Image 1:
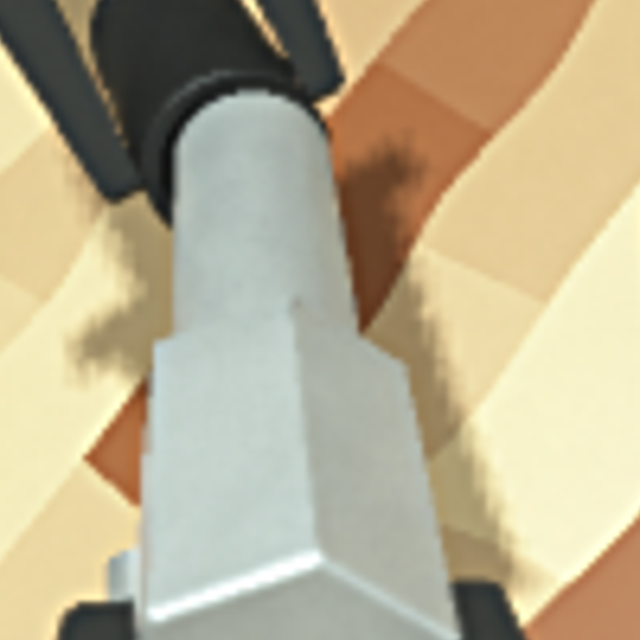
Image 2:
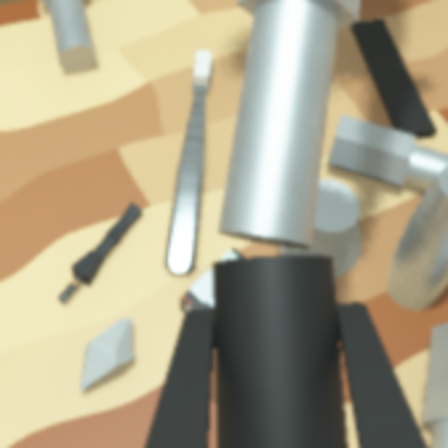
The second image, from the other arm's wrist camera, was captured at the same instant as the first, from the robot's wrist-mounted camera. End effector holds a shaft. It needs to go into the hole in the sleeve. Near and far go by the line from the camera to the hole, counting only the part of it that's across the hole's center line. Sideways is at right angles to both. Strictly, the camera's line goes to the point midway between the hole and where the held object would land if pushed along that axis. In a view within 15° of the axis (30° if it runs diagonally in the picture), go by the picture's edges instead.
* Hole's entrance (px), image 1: [237, 161]
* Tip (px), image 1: [252, 162]
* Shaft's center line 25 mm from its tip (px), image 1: [259, 252]
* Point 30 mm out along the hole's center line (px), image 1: [286, 252]
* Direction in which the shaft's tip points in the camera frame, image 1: [0.00, -0.39, 0.92]
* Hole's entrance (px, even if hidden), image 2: [272, 260]
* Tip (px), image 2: [263, 240]
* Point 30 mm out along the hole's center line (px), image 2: [265, 136]
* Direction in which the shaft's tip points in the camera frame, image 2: [-0.16, 0.93, -0.34]
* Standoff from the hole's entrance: 4.6 mm
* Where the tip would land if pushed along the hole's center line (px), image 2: [264, 260]
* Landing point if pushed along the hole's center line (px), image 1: [245, 150]
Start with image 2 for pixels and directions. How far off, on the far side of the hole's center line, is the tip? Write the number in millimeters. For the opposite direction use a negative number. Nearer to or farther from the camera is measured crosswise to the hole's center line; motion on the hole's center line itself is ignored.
-1.1
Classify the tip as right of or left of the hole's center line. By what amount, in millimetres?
1.8 mm left
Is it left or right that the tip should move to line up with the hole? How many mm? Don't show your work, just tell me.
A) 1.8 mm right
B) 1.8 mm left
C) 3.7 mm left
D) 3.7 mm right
A
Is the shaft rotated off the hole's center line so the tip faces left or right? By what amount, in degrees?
12° left
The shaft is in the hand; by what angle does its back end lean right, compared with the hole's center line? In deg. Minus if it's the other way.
+12
